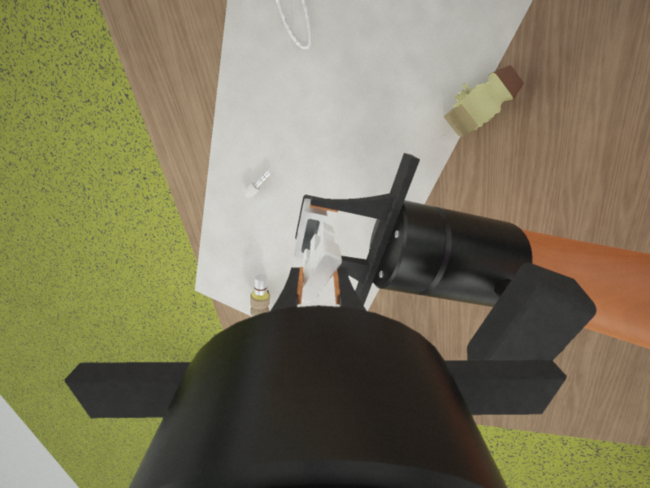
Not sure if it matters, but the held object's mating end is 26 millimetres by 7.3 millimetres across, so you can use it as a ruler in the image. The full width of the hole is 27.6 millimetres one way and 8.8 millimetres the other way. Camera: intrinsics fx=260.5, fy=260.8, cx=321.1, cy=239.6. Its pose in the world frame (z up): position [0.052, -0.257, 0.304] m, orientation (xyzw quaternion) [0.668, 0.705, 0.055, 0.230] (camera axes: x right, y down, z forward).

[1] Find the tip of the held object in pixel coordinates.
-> (318, 239)

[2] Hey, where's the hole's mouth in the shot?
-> (310, 237)

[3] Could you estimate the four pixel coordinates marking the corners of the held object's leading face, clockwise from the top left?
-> (322, 221), (332, 226), (314, 256), (304, 251)

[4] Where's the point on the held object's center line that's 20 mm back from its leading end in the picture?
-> (318, 256)

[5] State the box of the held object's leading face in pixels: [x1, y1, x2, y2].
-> [304, 221, 332, 256]

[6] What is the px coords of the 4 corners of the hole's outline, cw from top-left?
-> (307, 218), (320, 220), (312, 254), (300, 252)

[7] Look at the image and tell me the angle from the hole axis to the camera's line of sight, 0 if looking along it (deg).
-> 27.0

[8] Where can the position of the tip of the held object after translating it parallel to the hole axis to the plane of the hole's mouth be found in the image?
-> (318, 223)

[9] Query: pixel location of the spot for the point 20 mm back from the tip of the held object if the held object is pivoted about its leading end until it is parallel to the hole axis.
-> (318, 256)

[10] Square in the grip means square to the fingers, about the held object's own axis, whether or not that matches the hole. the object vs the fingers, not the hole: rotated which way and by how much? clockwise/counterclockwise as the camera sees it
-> clockwise, 28.3°

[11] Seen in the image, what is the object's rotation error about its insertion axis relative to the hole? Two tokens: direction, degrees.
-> clockwise 16.0

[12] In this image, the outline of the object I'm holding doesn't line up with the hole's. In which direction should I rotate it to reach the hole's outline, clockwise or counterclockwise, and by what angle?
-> Counterclockwise, 16.0°.

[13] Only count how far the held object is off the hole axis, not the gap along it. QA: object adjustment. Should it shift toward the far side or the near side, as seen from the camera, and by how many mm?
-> Far side, 10.4 mm

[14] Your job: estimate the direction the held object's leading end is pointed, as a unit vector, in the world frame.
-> [-0.07, -0.26, -0.96]

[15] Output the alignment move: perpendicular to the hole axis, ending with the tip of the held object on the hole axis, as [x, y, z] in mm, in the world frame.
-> [10.2, -5.7, 0.8]

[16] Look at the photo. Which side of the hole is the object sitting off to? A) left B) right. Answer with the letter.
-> B

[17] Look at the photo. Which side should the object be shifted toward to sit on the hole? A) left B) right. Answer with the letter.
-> A

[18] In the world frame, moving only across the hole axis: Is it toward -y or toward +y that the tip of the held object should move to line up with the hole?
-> -y

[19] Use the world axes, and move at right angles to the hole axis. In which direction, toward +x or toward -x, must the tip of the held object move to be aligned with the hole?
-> +x
